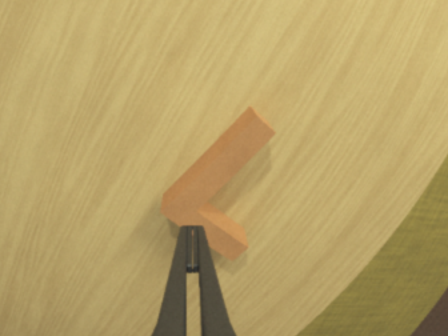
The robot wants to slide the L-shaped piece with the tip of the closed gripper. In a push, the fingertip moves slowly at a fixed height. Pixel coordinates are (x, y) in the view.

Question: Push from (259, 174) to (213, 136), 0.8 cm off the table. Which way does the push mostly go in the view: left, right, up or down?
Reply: left

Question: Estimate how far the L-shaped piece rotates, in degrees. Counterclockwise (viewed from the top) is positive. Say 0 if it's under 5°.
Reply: 30
